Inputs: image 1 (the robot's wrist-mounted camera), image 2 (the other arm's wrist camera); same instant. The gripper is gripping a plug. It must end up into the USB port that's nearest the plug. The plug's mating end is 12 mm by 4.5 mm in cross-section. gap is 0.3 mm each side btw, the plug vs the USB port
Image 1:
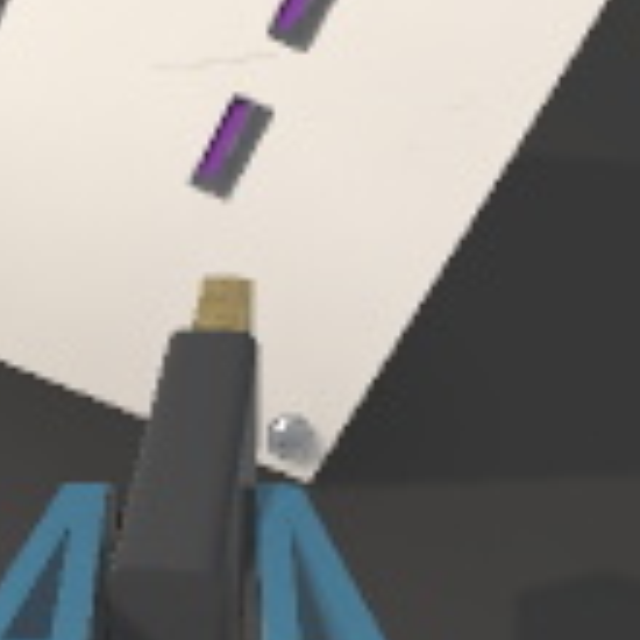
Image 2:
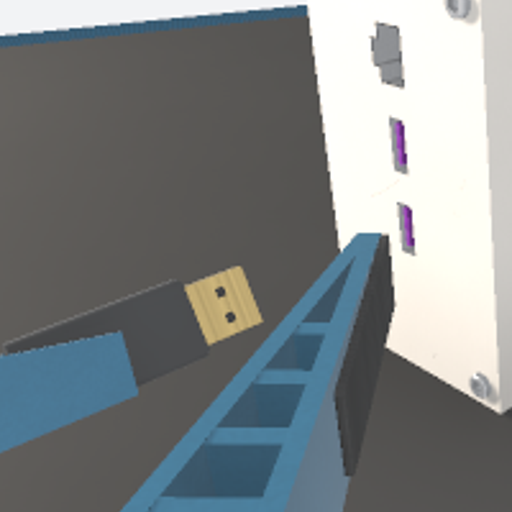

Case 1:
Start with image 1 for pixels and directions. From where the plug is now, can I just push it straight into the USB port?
No. Tilt the plug's rear end 5 degrees to the right, pivoting on its tip. Roll it 25 degrees clockwise, as seen from its rear end. Then push it straight in.
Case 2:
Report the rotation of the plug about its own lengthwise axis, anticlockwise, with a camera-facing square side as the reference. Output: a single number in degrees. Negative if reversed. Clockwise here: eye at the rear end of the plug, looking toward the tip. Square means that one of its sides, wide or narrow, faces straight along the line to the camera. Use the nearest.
9
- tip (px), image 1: (228, 334)
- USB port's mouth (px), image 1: (231, 148)
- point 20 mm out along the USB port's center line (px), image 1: (229, 229)
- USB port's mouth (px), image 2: (406, 229)
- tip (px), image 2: (248, 294)
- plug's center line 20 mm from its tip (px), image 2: (151, 333)
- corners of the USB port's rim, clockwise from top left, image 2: (397, 201), (411, 207), (415, 257), (402, 250)
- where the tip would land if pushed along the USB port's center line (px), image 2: (406, 229)
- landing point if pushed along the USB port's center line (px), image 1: (232, 147)
